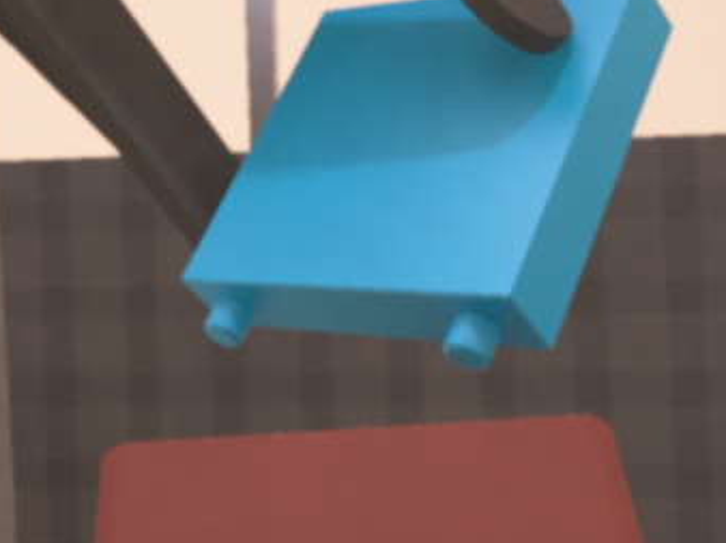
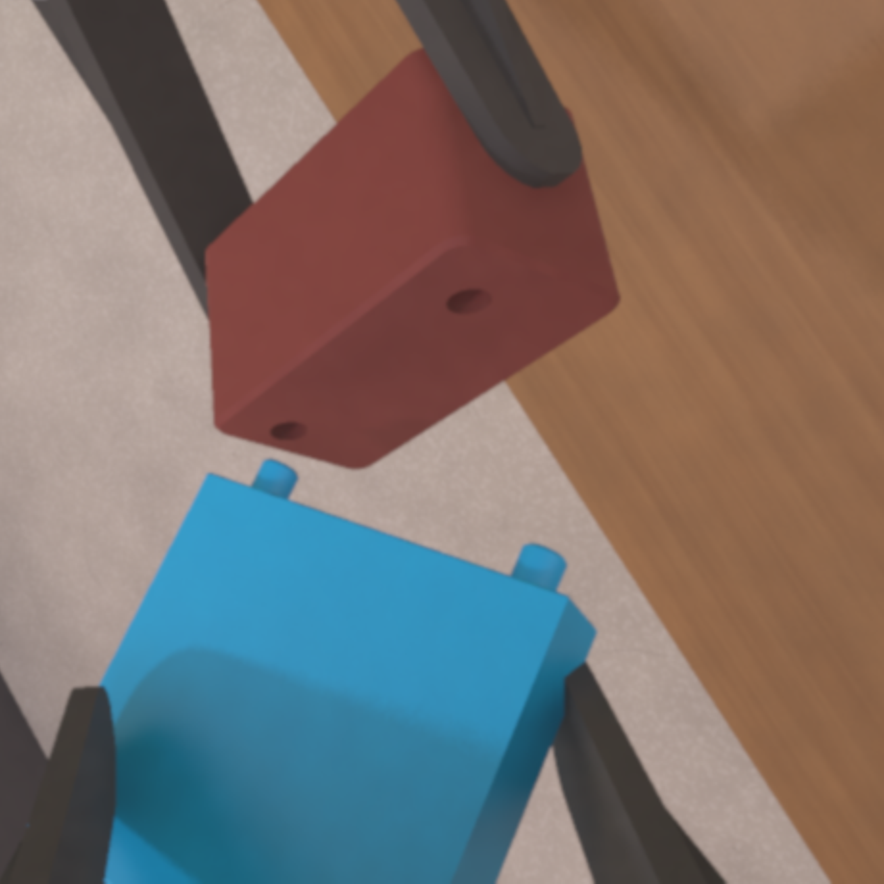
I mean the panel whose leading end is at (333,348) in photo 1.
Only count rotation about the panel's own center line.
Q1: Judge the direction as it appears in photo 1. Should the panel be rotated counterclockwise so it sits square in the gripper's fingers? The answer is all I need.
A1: Yes
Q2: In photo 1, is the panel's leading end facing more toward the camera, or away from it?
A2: Toward
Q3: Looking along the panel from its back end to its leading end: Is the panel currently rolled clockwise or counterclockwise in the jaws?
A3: Counterclockwise
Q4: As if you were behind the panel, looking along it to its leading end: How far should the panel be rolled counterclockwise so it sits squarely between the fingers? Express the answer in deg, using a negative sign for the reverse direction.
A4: -28
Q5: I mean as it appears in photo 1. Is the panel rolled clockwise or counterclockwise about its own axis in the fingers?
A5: Clockwise
